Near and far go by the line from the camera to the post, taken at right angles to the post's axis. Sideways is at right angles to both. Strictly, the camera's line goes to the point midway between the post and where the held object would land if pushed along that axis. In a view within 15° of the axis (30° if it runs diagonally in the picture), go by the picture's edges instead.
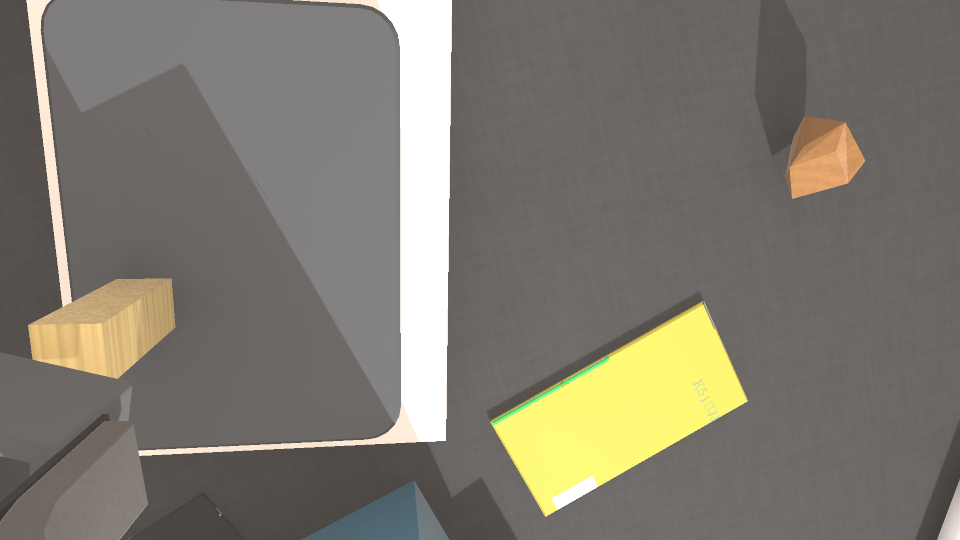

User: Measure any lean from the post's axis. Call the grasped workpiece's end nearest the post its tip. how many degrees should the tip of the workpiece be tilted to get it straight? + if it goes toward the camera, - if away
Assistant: -10°

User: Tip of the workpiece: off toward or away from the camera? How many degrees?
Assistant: Toward, 10°

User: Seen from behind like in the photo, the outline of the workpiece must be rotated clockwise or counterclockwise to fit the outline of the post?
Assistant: counterclockwise

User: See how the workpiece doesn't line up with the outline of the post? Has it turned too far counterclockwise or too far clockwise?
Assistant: clockwise

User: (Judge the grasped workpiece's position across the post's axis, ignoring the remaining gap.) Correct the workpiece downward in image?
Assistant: No

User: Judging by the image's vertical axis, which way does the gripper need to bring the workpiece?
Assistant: Up

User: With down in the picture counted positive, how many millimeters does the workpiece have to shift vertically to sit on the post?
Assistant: -7 mm
